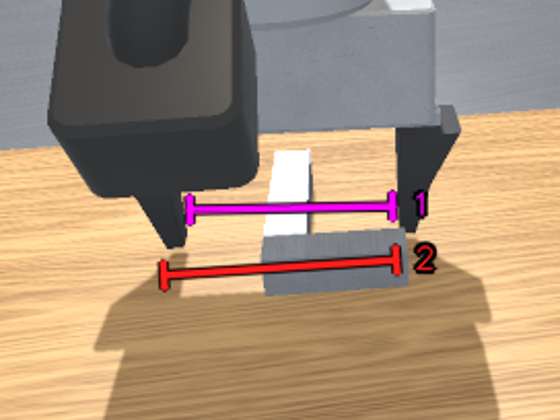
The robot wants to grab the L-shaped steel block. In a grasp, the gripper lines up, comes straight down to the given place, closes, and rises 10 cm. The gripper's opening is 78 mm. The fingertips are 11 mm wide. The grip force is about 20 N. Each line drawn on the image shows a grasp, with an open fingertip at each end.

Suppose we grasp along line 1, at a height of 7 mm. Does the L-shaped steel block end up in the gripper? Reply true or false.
true
